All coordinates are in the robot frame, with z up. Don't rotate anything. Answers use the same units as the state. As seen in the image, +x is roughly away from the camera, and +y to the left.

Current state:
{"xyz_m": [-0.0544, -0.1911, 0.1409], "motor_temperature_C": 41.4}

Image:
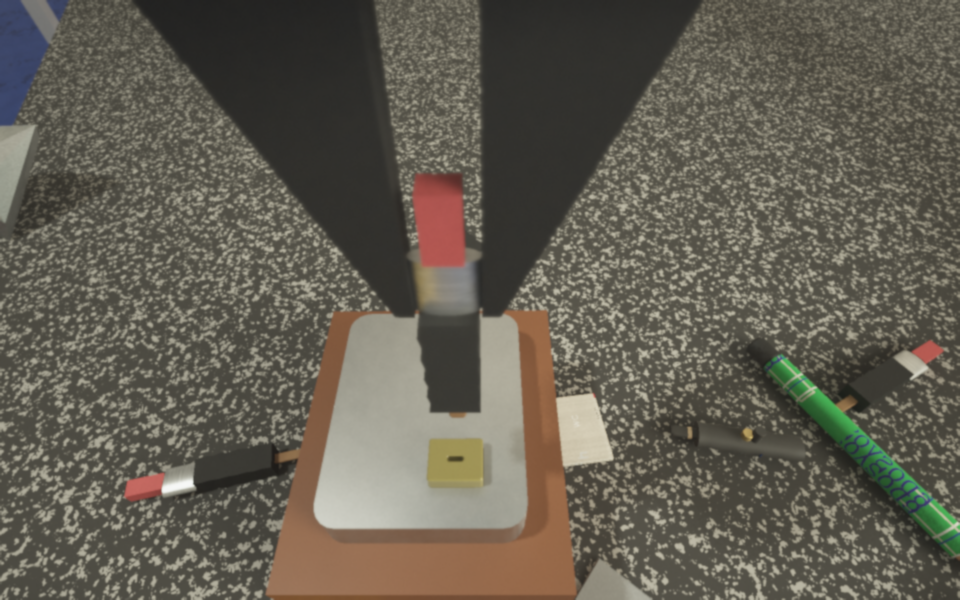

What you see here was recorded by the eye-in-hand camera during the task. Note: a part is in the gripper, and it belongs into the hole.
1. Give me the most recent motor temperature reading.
41.4 C

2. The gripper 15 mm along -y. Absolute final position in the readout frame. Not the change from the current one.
[-0.0544, -0.2061, 0.1409]
